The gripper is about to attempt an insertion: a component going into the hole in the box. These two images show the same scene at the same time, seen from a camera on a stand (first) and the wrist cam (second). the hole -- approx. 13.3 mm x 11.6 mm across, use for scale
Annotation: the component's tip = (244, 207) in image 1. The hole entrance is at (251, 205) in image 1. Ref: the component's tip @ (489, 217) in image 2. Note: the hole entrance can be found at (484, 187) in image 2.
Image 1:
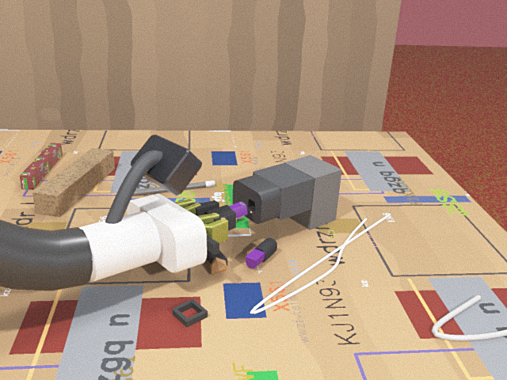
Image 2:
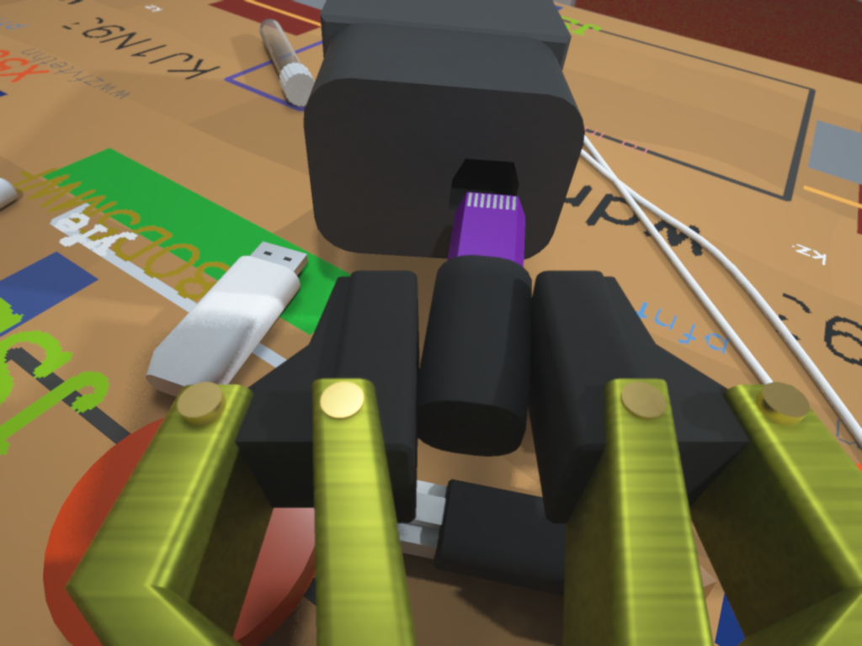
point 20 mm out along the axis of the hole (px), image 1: (236, 209)
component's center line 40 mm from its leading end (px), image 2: (469, 413)
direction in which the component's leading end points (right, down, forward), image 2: [0.14, -0.79, 0.59]
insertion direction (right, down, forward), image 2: [0.00, -0.75, 0.67]
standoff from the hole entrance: 9.8 mm
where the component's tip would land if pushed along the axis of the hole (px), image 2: (485, 187)
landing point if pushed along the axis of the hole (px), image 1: (251, 205)

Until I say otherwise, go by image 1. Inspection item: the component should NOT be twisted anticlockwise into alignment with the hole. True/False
True

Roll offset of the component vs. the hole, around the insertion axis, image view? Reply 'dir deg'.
ccw 5

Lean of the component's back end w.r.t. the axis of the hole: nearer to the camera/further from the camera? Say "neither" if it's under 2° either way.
further

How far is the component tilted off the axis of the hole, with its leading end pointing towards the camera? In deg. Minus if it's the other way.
9

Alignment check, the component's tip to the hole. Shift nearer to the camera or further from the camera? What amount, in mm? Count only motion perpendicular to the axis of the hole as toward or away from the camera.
further, 0.1 mm
